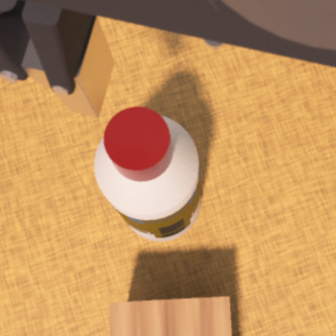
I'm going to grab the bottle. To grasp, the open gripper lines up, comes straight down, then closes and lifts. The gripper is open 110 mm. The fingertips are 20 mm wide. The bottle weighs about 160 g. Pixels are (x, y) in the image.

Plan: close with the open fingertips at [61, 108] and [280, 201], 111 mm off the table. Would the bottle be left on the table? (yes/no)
no
